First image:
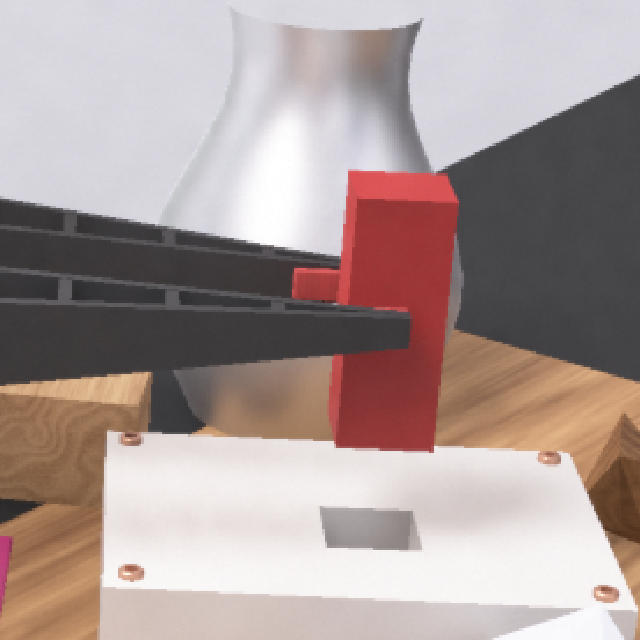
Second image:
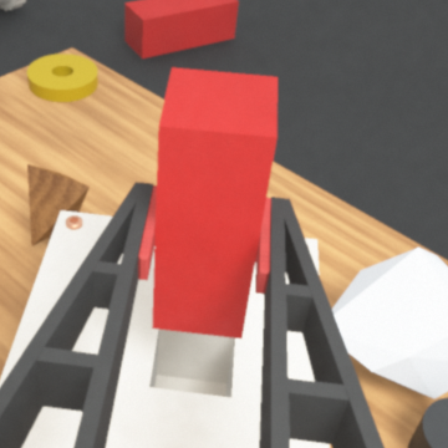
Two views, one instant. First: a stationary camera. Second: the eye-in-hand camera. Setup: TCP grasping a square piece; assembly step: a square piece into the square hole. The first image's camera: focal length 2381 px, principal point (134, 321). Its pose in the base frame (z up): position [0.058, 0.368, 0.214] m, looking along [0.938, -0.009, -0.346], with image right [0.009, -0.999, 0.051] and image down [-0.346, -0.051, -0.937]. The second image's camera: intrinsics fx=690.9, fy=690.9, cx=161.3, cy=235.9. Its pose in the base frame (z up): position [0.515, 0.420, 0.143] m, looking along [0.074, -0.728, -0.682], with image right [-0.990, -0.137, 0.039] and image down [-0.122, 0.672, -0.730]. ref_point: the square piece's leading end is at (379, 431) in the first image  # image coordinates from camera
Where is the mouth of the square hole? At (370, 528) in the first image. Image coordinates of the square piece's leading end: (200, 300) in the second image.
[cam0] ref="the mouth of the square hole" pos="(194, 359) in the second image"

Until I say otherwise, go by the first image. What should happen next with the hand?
It's lined up and straight, so push it straight in.
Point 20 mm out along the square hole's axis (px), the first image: (378, 442)
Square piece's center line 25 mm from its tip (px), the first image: (389, 319)
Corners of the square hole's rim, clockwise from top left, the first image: (318, 506), (412, 510), (423, 551), (326, 547)
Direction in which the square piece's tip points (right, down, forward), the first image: [-0.05, 0.94, 0.34]
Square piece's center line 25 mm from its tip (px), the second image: (208, 219)
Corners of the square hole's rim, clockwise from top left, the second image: (159, 323), (235, 333), (231, 397), (149, 387)
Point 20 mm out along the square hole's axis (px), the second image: (200, 307)
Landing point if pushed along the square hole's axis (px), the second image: (193, 359)
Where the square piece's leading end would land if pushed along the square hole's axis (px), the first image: (370, 528)

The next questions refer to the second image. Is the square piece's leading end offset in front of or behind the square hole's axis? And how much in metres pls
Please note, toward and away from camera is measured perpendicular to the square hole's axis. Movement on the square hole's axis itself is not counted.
0.0000 m
